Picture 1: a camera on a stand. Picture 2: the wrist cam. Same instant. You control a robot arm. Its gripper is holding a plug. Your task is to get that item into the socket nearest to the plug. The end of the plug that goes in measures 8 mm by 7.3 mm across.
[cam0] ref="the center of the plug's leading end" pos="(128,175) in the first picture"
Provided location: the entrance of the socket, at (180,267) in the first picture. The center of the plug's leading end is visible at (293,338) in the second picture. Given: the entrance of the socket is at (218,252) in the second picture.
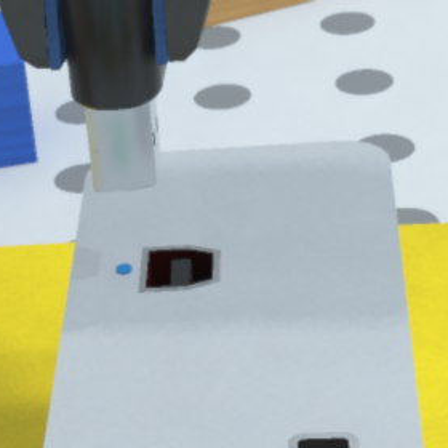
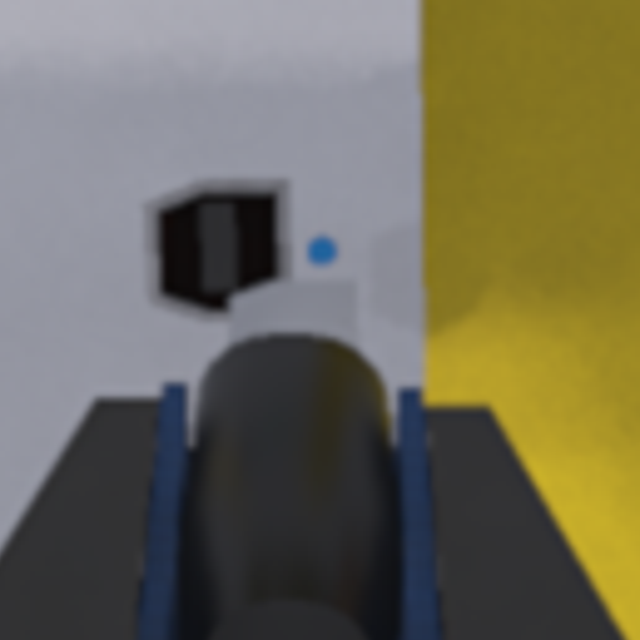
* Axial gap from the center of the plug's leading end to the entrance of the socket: 13.7 mm
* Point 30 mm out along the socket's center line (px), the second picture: (194,505)
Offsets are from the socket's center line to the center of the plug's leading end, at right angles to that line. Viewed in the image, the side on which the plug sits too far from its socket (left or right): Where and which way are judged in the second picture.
Right
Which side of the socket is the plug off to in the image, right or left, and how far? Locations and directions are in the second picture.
Right, 5.0 mm
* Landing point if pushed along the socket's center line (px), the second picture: (294,239)
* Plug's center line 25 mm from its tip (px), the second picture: (289,590)
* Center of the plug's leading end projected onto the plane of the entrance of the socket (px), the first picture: (138,273)
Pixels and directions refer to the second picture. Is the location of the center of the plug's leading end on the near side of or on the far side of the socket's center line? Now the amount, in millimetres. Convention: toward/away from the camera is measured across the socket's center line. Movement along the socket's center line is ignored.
Near side, 1.3 mm
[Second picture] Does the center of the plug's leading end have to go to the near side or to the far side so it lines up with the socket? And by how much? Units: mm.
Far side, 1.3 mm
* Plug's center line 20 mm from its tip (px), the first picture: (112,18)
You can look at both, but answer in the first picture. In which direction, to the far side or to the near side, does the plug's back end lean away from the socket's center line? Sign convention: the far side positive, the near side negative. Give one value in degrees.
0.0
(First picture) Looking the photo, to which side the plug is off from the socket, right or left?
Left
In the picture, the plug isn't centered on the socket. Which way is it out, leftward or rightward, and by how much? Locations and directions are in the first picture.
Leftward, 5.1 mm
